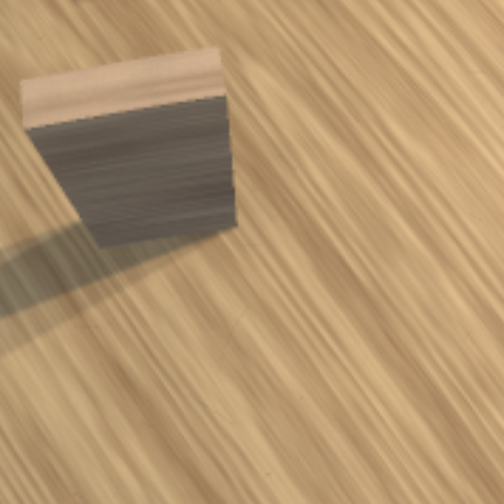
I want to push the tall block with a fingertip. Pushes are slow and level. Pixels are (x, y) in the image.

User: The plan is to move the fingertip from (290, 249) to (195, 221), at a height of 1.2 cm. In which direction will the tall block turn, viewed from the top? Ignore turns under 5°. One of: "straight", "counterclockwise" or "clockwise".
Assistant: counterclockwise
